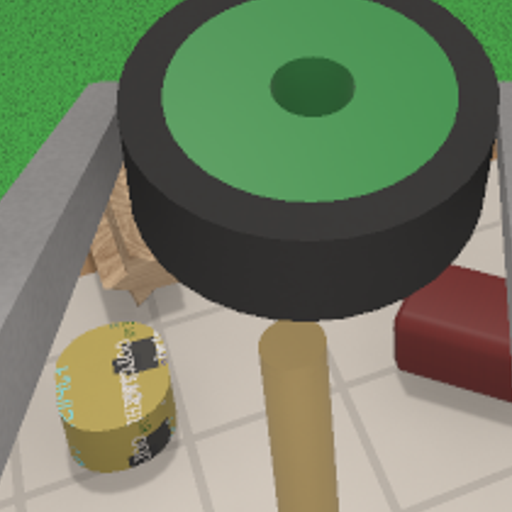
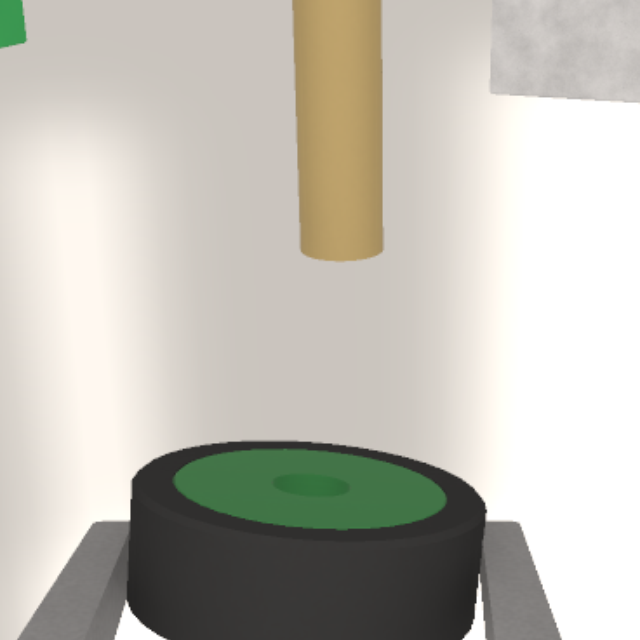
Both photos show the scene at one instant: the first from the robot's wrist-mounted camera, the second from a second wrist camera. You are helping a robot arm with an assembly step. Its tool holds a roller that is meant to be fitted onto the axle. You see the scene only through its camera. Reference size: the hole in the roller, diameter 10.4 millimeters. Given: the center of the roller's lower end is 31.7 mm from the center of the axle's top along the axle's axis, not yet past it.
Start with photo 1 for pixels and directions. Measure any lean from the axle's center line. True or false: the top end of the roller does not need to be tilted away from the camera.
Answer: False
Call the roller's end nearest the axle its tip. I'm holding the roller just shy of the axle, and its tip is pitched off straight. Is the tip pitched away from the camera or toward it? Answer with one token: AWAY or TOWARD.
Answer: AWAY
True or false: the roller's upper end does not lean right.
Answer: false
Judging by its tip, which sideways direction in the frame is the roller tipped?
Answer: Left
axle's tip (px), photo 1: [292, 342]
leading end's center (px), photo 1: [310, 171]
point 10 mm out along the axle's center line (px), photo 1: [287, 293]
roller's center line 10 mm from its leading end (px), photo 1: [312, 119]
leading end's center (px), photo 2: [311, 485]
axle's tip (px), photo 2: [341, 249]
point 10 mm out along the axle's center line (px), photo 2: [343, 328]
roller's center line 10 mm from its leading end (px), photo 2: [305, 557]
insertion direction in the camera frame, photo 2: [0.00, -0.91, -0.42]
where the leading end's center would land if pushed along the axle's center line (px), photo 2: [303, 248]
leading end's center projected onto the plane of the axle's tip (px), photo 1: [323, 342]
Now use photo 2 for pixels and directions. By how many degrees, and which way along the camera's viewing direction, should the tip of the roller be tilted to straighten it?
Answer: 10° toward the camera
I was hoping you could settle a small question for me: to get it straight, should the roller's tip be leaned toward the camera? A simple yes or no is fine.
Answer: Yes
